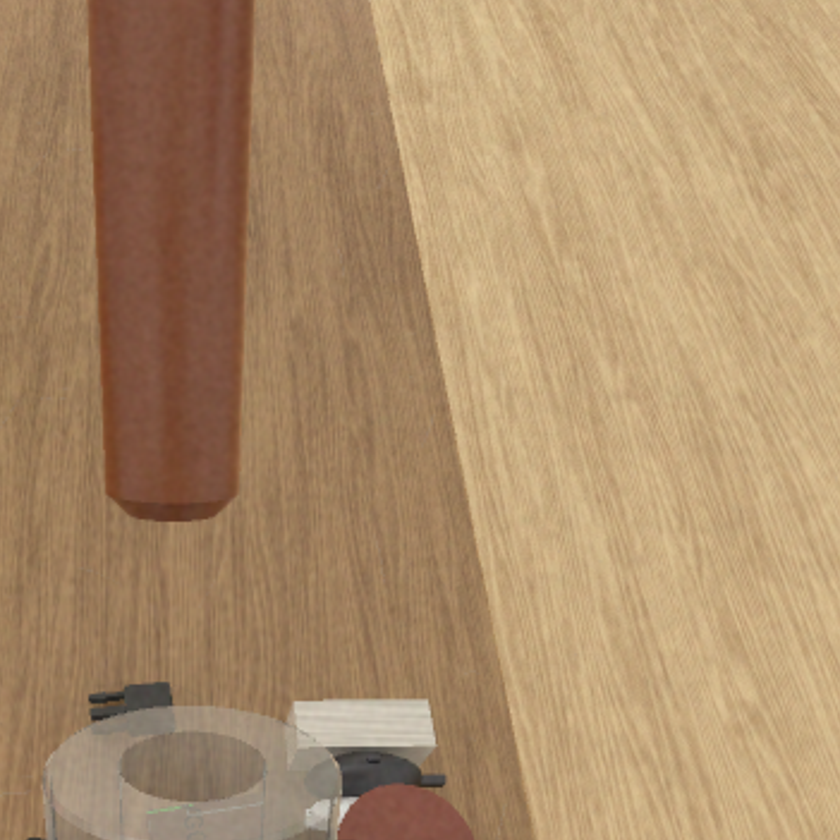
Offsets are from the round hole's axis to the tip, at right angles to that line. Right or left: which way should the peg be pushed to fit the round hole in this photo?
It should be pushed to the right.
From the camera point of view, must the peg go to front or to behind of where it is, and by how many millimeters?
To front, 2 mm
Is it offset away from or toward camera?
Away
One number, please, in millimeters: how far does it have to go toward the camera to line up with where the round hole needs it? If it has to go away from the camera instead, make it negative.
+2 mm
